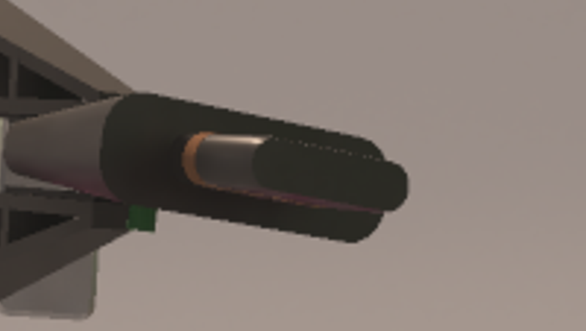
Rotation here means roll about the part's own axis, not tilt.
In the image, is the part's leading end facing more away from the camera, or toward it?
toward
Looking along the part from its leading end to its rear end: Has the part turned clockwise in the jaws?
yes
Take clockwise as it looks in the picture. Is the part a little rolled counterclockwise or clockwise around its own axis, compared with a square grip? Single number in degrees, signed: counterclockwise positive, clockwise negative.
-4.7
